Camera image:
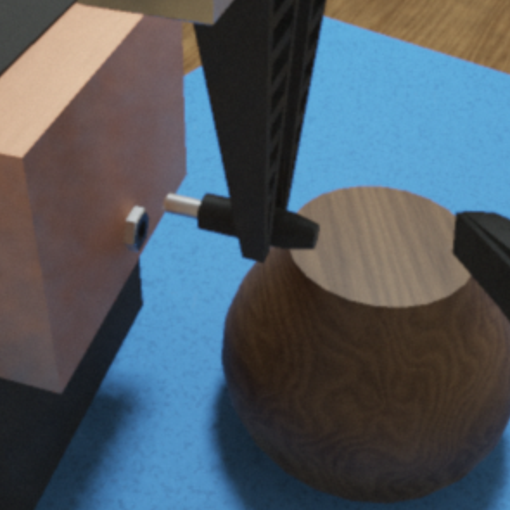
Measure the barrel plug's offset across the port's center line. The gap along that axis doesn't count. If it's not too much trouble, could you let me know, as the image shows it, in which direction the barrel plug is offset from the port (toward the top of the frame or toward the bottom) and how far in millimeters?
Toward the top of the frame, 9.0 mm
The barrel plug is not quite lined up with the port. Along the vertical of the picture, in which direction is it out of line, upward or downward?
Upward
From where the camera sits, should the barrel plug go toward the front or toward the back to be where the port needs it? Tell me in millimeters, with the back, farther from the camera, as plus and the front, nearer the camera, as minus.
+7.6 mm
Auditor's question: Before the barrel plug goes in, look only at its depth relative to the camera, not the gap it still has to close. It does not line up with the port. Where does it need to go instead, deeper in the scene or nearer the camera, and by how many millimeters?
Deeper in the scene, 7.6 mm
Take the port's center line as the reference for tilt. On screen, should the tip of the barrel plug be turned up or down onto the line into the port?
down
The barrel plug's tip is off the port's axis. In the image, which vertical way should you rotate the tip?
Down
